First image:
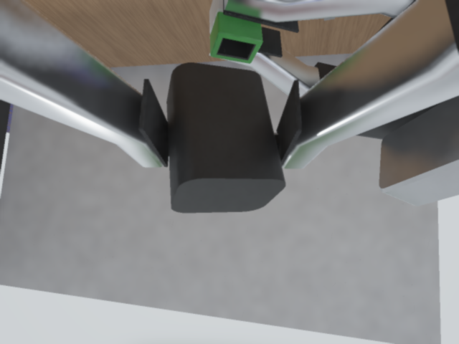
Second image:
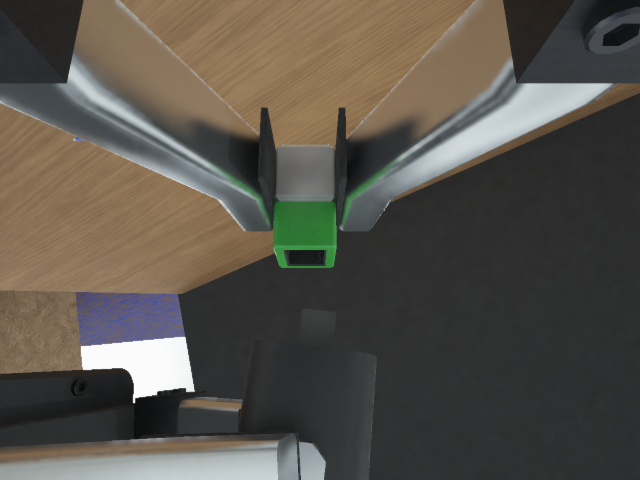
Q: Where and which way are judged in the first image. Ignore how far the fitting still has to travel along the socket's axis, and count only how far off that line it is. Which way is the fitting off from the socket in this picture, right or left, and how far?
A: Left, 9.7 mm
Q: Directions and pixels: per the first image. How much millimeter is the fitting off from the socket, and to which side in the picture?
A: 9.7 mm to the left
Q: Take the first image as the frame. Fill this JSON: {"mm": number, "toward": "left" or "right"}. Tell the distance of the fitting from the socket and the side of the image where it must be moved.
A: {"mm": 9.7, "toward": "right"}
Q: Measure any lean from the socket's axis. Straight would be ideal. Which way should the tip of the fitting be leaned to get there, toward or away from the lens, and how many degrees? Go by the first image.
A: Toward the lens, 6°
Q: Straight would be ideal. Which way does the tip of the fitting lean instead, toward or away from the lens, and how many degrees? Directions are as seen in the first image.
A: Away from the lens, 6°
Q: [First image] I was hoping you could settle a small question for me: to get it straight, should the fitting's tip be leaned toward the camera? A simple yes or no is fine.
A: Yes
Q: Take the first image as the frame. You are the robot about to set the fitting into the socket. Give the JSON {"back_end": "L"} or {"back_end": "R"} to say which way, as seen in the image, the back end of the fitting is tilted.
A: {"back_end": "R"}
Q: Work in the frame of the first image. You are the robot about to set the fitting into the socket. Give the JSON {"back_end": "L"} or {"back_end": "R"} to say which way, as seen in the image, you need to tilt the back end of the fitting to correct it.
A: {"back_end": "L"}
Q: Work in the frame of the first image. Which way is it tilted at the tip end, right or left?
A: left
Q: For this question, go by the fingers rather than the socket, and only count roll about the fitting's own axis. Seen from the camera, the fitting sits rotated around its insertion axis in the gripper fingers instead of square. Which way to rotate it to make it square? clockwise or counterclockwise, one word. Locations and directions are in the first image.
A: counterclockwise
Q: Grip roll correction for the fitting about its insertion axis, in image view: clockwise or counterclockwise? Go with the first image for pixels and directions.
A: counterclockwise
